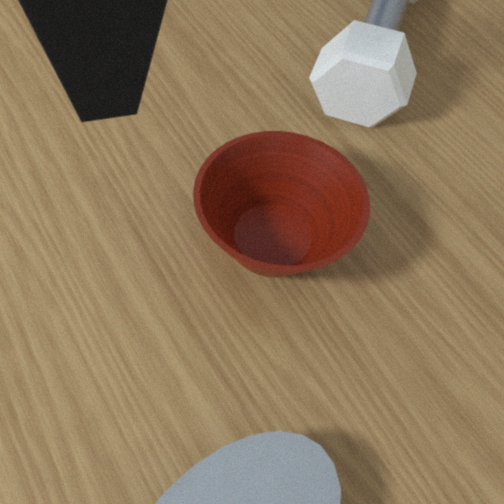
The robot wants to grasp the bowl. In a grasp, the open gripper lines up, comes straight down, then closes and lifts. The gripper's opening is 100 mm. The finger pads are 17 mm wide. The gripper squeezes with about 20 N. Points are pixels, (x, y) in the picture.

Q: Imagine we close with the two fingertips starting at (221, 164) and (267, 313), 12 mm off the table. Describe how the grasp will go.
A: It's held firmly, and lifts cleanly.
